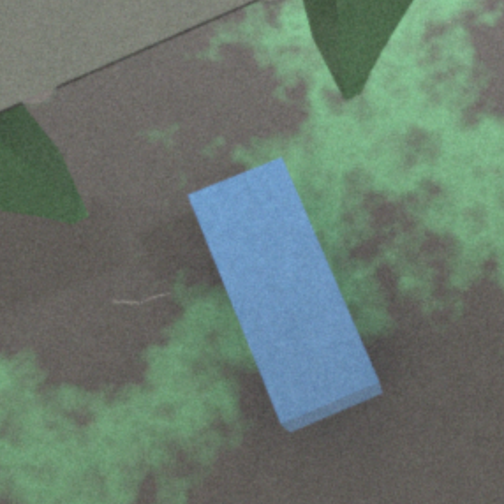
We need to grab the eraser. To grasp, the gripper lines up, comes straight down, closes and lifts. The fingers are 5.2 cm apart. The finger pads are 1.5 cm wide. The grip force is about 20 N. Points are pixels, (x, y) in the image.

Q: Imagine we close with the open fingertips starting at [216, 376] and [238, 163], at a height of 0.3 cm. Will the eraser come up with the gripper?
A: No
